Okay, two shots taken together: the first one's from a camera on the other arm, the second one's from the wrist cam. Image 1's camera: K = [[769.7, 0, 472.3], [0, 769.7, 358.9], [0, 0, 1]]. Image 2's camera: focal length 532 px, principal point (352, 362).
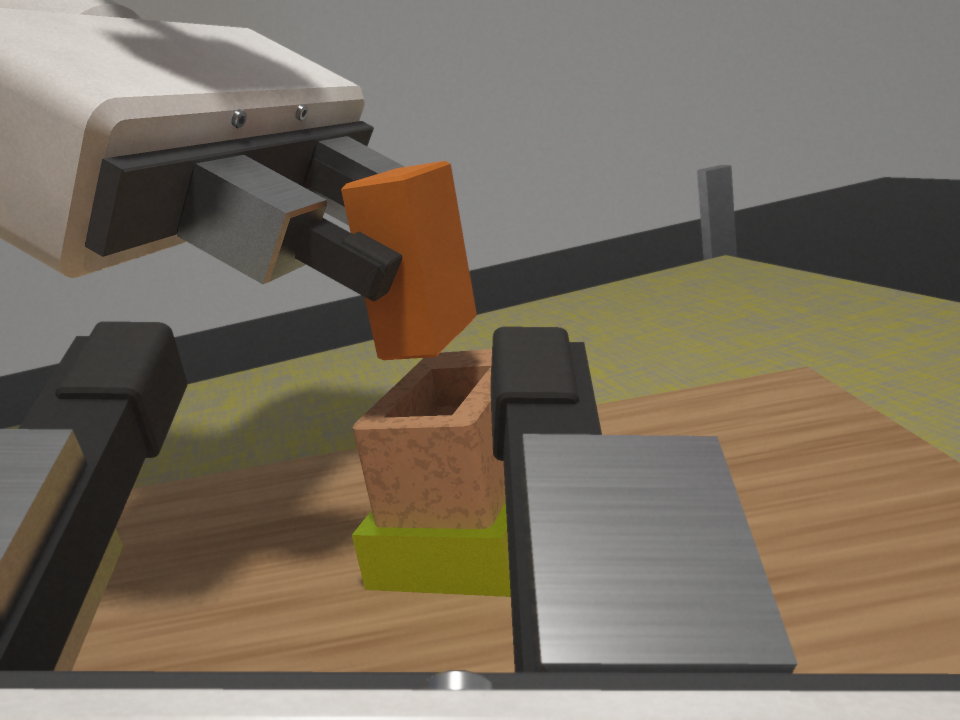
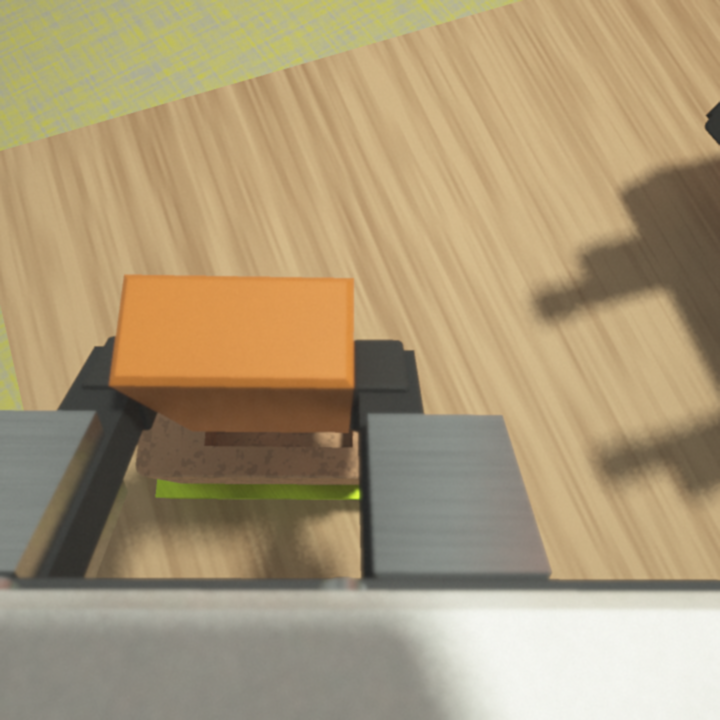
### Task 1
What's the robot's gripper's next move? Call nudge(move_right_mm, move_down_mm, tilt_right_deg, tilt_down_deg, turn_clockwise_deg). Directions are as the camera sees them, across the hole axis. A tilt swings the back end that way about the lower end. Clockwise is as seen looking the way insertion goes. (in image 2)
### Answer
nudge(0.1, -0.1, 0, 0, 0)
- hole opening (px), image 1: (440, 390)
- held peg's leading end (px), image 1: (430, 339)
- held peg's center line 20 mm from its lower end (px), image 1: (418, 274)
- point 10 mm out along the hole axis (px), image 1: (434, 359)
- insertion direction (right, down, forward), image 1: [0.16, 0.94, 0.30]
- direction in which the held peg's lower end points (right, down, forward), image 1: [0.17, 0.94, 0.30]
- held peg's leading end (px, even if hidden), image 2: (272, 395)
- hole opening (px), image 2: (280, 407)
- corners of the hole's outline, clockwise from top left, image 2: (210, 369), (353, 371), (353, 447), (204, 446)
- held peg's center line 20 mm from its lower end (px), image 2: (261, 375)
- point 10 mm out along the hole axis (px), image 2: (276, 400)
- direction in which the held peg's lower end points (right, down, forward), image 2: [-0.02, 0.27, 0.96]
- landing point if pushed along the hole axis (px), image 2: (280, 408)
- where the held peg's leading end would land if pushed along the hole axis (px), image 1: (440, 389)
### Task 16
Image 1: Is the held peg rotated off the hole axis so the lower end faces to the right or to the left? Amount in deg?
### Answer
0°
